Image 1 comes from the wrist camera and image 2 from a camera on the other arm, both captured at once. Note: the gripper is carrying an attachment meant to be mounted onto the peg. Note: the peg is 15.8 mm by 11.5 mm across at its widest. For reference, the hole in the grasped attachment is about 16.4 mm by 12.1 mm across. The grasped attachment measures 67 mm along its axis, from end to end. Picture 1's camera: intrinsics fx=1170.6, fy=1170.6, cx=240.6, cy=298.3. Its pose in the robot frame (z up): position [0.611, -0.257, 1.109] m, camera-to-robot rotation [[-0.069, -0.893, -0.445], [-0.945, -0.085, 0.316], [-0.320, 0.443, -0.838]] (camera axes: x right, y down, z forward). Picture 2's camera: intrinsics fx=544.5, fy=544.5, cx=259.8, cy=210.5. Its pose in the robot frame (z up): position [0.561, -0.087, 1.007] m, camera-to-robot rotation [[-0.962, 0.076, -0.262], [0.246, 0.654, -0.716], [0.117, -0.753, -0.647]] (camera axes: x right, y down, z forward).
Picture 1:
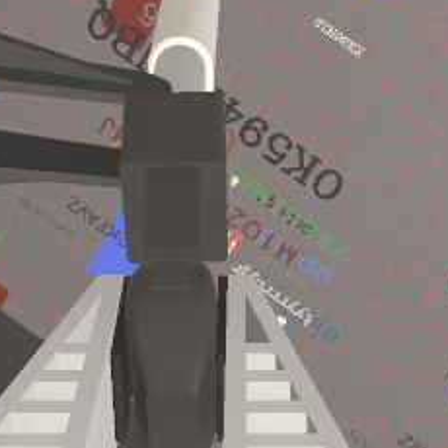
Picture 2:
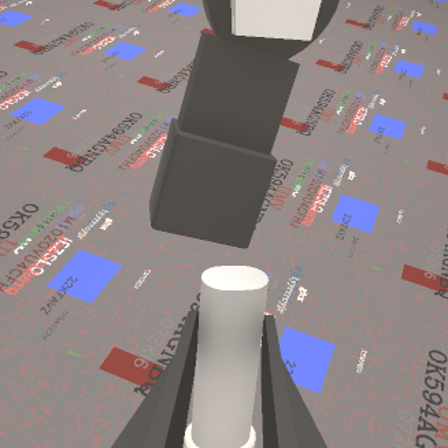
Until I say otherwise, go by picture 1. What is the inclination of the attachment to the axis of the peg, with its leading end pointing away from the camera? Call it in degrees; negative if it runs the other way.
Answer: -12
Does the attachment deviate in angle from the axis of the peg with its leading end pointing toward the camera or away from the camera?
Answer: toward
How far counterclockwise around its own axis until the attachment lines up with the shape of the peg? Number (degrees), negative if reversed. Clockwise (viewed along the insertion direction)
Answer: 1
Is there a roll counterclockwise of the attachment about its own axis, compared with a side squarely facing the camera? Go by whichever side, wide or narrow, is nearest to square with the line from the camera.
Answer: yes
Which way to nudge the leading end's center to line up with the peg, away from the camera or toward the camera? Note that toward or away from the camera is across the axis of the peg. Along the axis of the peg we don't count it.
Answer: away
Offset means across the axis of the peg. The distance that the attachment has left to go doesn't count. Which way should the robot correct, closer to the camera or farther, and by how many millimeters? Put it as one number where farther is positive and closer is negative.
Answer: +9.7 mm
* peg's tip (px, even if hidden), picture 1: (168, 162)
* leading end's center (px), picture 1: (176, 142)
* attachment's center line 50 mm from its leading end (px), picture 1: (174, 339)
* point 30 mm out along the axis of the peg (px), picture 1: (158, 233)
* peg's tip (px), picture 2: (235, 277)
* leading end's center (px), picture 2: (196, 224)
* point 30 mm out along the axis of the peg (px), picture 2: (246, 154)
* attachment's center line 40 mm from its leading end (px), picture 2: (250, 49)
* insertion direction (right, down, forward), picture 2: [-0.10, 0.92, 0.37]
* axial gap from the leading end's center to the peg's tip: 12.4 mm
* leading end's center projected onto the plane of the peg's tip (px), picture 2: (193, 273)
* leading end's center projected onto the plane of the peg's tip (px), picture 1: (179, 116)
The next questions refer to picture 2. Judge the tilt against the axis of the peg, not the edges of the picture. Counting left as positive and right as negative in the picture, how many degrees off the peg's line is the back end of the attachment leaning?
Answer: -12°
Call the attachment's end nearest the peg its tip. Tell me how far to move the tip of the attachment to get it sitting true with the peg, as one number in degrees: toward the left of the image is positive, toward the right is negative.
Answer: -12°
